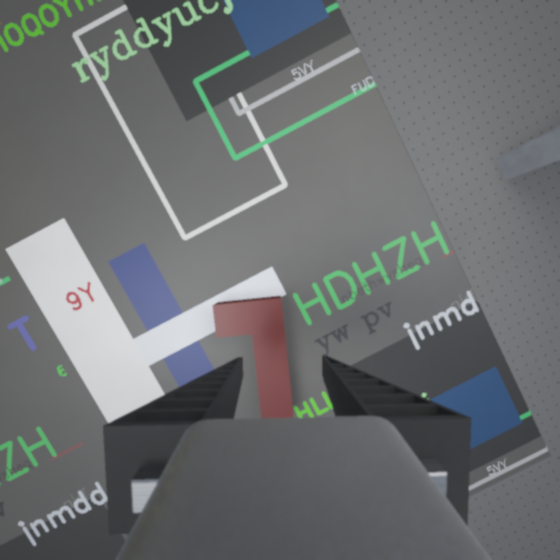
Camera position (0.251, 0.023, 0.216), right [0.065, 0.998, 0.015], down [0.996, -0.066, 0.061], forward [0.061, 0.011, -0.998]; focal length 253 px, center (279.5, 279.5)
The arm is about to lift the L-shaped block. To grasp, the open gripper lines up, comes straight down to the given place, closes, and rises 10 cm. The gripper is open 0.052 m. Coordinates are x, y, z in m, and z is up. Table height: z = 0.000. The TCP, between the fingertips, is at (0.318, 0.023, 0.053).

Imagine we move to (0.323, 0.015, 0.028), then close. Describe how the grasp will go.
The fingers miss it, and close on air.

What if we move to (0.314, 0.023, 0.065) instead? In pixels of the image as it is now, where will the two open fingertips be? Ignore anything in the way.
(239, 368) and (325, 366)

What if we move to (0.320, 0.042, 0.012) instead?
(272, 347) and (335, 346)
